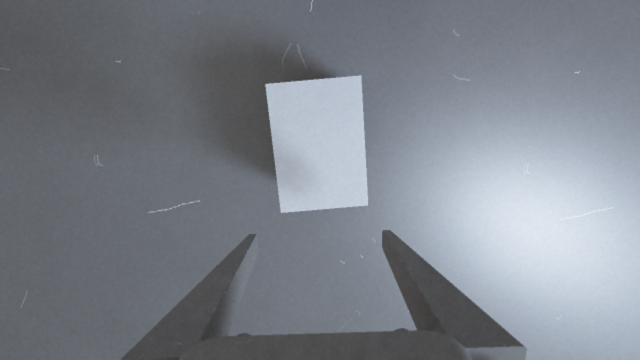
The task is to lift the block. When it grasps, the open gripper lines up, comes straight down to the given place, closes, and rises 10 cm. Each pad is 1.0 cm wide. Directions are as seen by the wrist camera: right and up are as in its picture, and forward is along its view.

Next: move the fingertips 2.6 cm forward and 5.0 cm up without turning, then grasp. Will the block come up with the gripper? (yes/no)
no

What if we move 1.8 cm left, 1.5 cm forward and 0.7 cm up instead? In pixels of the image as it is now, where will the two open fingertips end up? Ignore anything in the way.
[231, 225] and [345, 222]

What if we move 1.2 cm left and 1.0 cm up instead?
[234, 222] and [358, 218]

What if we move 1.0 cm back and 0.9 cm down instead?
[253, 265] and [386, 261]

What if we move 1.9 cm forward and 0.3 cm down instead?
[264, 241] and [375, 238]

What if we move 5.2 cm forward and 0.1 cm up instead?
[273, 226] and [366, 223]

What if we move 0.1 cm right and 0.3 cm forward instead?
[261, 241] and [383, 237]

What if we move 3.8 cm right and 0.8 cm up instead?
[333, 226] and [457, 223]

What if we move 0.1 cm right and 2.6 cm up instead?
[258, 191] and [383, 187]
